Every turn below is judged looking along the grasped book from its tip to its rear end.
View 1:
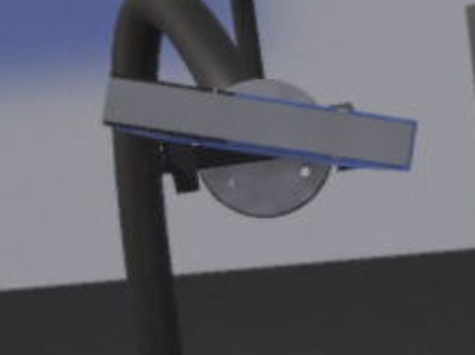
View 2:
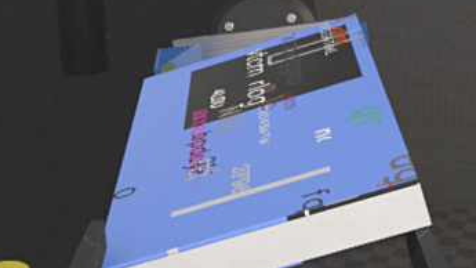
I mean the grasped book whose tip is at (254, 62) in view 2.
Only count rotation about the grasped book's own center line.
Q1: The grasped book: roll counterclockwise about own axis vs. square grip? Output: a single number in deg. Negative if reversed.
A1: -16
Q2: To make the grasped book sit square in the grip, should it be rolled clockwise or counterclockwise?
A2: counterclockwise
